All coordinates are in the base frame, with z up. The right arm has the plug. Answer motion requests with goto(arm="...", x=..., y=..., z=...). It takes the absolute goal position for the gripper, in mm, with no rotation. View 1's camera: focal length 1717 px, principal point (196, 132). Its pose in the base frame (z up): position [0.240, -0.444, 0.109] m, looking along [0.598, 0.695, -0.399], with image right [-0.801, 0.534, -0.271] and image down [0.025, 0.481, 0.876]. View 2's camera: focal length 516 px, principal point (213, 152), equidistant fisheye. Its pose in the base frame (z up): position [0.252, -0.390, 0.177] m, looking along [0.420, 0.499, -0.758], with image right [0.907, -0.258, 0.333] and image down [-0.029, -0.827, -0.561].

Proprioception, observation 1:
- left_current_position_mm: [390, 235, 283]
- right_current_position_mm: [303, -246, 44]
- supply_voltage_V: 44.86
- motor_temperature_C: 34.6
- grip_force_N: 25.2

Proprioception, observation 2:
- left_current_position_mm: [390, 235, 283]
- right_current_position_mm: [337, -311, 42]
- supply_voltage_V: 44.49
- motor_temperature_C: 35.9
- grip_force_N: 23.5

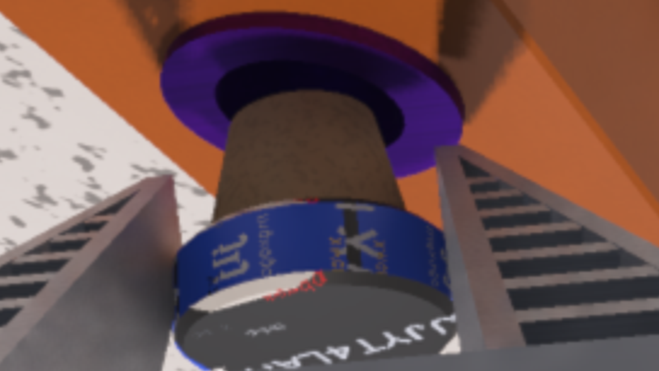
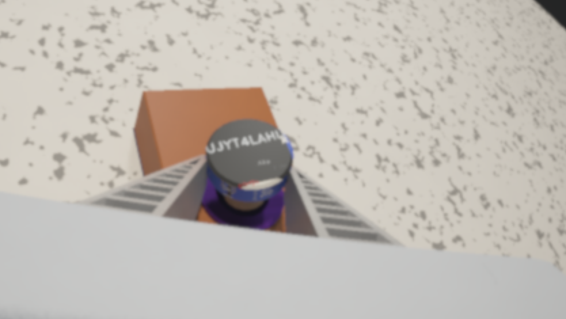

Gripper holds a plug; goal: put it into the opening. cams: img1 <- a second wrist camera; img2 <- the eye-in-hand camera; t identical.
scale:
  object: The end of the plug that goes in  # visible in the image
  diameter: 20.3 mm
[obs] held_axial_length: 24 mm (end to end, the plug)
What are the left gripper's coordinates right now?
[390, 235, 283]

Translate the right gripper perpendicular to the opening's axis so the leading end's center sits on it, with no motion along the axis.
goto(arm="right", x=338, y=-309, z=42)

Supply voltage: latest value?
44.49 V
